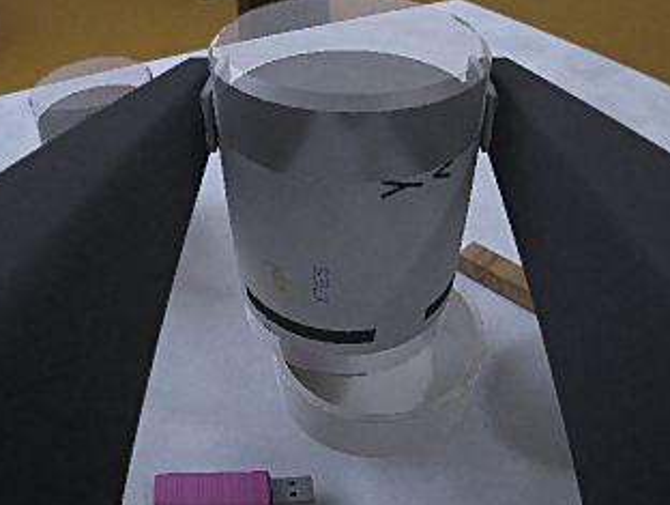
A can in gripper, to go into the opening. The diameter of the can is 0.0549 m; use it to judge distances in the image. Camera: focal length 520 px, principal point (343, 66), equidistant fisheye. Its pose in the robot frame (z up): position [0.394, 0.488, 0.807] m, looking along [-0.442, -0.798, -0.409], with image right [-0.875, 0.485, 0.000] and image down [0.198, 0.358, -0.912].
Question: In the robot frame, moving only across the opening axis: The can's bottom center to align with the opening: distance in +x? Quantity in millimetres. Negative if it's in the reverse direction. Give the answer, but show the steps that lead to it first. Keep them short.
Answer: Move right ≈ 9.8 mm, along [-0.84, 0.54, 0.00]
Move away from the camera ≈ 7.8 mm, along [-0.54, -0.84, 0.00]
x: 9.8 × -0.84 + 7.8 × -0.54 = -12.4 mm
So: -12.4

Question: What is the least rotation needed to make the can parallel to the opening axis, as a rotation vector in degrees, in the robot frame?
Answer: [1, 0, 0]

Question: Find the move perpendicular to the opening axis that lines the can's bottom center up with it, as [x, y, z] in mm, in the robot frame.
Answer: [-12.5, -1.3, 0.0]

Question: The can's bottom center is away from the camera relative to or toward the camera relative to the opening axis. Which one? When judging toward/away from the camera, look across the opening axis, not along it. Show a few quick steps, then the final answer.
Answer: Bottom at (346, 296), opening at (378, 329)
Gap along the axis ≈ 24.8 mm
Pushed straight in, it lands at (346, 347)
Its miss has a component of 19.5 px toward the camera
Scale that way ≈ 2.51 px/mm
Offset = 19.5 / 2.51 = 7.8 mm
So: Toward
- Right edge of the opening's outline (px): (476, 328)
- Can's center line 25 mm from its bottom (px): (347, 230)
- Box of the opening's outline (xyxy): [279, 261, 477, 413]
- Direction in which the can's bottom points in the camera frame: [-0.01, 0.91, 0.42]
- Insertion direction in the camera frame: [0.00, 0.91, 0.41]
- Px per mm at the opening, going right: 3.2
